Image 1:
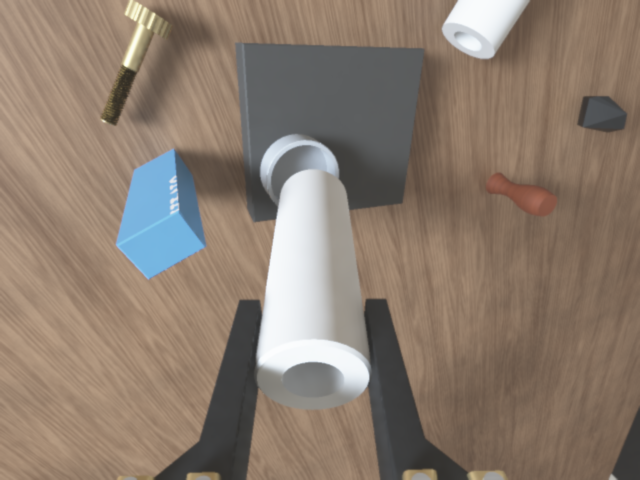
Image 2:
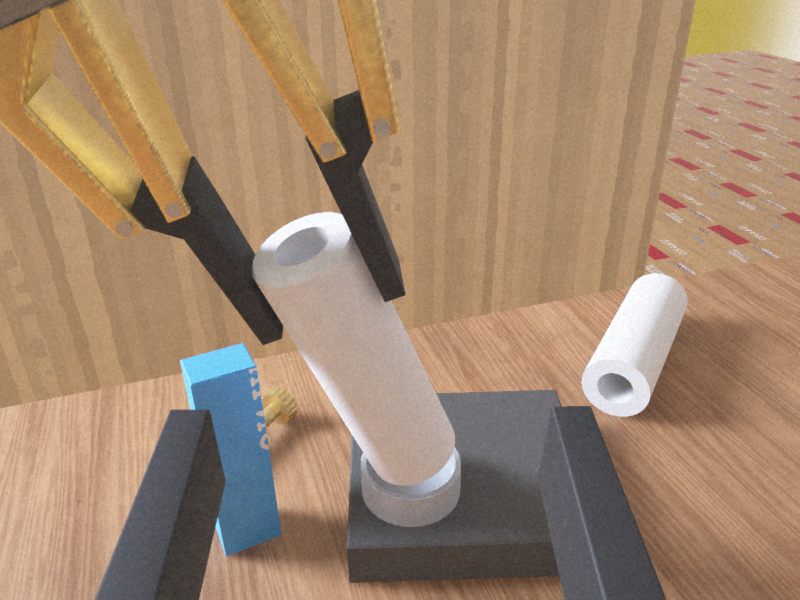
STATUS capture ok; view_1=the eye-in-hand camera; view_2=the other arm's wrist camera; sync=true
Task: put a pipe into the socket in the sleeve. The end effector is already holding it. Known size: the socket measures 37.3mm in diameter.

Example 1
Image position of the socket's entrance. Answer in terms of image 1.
[304, 178]

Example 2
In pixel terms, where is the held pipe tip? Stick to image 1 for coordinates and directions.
[313, 199]

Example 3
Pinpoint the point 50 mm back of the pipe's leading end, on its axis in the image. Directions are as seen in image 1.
[313, 260]

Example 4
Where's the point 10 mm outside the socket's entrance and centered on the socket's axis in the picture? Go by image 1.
[310, 184]

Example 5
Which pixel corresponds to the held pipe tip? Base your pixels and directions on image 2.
[412, 447]

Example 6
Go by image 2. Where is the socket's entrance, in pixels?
[410, 461]

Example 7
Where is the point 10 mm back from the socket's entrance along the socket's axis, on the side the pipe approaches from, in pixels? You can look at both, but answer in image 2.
[410, 443]

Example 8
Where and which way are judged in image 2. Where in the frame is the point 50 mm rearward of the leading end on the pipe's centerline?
[367, 364]

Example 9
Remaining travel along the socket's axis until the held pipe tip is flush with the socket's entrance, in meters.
0.0143 m

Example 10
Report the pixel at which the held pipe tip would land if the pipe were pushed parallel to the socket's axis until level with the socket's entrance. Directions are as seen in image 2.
[412, 473]

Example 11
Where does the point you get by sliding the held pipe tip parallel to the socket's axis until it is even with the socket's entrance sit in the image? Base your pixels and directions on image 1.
[305, 190]

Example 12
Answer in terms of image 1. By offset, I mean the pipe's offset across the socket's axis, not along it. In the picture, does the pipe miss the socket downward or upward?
It misses downward in the picture.

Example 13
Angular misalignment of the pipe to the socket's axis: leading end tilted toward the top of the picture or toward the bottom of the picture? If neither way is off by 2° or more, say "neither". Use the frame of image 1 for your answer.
Up

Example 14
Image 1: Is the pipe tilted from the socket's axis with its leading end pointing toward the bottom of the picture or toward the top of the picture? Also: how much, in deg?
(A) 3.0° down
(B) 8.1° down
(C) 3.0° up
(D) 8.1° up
D

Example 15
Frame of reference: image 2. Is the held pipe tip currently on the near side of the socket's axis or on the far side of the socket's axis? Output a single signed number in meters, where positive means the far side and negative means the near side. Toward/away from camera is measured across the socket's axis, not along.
-0.0069

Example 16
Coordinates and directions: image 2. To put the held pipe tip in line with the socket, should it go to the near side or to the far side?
Far side
